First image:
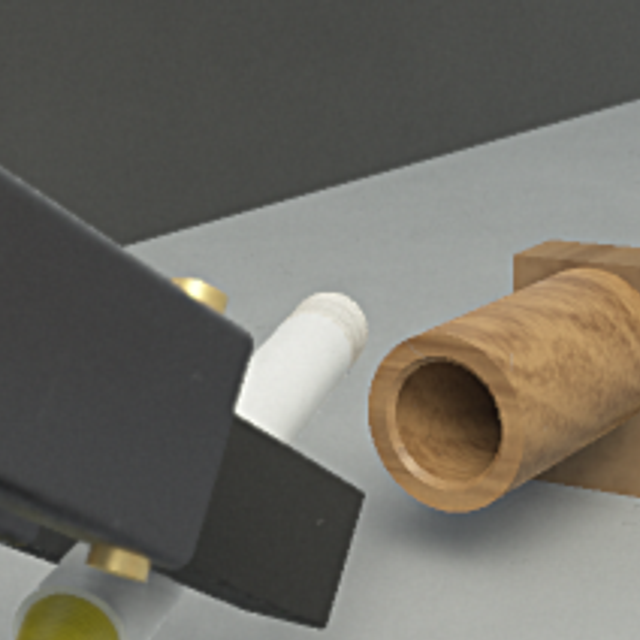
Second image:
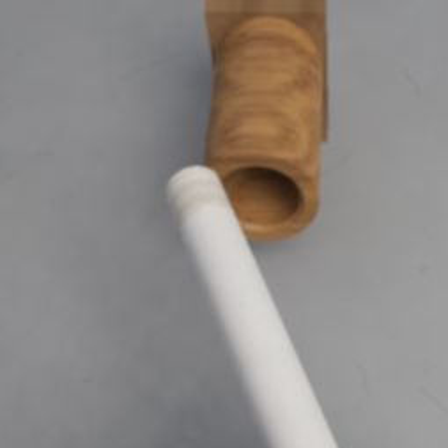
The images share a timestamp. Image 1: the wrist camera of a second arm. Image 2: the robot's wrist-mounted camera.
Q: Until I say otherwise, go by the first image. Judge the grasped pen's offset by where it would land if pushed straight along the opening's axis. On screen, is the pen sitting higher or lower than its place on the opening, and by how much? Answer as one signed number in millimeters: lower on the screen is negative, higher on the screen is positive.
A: +19 mm
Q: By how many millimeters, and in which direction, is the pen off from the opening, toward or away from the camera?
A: 3 mm away from the camera
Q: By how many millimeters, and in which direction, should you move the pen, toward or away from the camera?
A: 3 mm toward the camera
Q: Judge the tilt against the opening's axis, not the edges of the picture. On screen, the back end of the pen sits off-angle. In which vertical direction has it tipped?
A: Down
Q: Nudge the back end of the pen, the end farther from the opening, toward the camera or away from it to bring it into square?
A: Away from it
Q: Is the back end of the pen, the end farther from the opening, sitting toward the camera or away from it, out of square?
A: Toward the camera
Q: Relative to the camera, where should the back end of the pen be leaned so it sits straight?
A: Away from the camera
